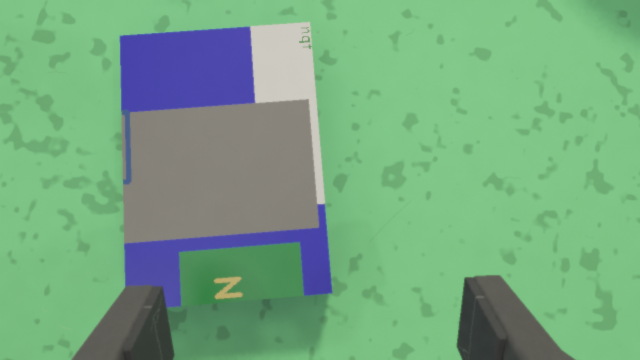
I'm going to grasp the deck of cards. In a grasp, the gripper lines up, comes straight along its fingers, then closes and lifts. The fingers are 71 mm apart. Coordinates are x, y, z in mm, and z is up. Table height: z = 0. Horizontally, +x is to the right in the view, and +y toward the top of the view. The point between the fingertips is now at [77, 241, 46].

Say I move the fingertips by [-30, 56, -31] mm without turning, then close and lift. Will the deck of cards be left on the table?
No

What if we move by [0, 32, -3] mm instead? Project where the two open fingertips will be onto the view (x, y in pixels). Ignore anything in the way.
[179, 190] and [450, 183]
